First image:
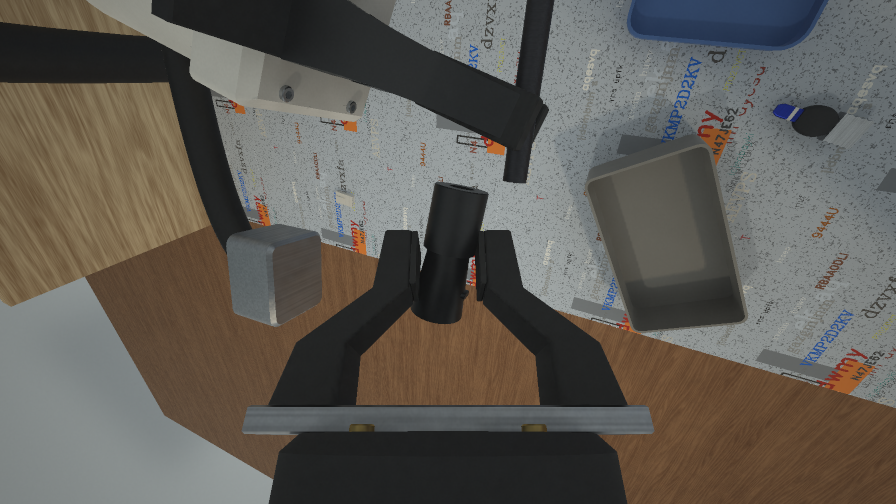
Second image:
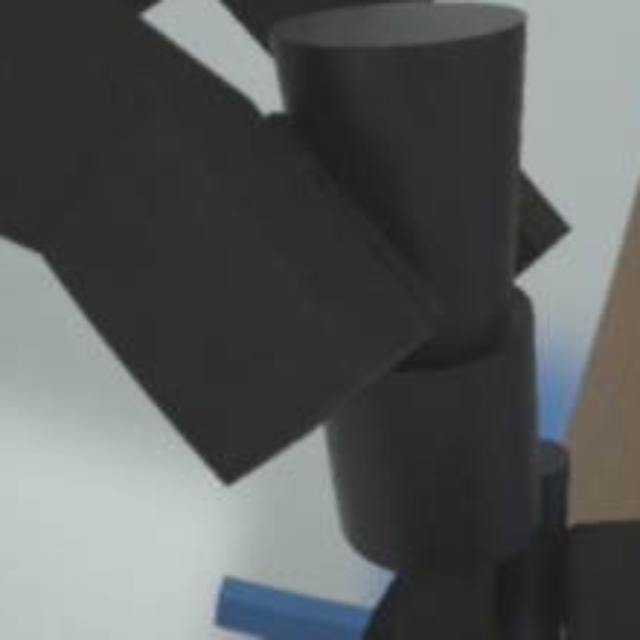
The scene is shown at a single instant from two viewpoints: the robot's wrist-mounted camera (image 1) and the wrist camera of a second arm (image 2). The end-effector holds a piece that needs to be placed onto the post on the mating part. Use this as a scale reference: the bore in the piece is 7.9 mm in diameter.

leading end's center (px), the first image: [462, 187]
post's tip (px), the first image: [514, 181]
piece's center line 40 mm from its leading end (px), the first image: [437, 305]
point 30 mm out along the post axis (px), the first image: [501, 271]
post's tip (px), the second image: [533, 456]
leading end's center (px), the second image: [439, 512]
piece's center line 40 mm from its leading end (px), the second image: [399, 52]
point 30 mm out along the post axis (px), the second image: [538, 170]
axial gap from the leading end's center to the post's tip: 3 mm
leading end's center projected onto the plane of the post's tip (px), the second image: [440, 538]
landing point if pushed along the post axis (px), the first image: [463, 178]
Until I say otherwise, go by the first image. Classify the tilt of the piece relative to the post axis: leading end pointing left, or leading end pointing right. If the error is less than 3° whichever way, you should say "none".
right
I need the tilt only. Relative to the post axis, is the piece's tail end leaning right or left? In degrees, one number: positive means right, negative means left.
-6
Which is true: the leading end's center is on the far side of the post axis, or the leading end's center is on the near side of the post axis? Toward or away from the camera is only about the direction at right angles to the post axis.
near side
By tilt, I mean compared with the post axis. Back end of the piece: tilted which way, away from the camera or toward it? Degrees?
Toward the camera, 2°
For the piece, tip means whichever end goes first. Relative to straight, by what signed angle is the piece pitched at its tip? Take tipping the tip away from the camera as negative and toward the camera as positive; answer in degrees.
-2°
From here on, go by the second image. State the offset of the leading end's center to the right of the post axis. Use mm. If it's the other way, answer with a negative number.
-8
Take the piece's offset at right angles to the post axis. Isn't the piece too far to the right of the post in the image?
No
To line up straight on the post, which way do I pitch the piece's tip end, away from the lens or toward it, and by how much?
Toward the lens, 5°
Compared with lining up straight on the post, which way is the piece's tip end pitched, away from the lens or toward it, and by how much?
Away from the lens, 5°
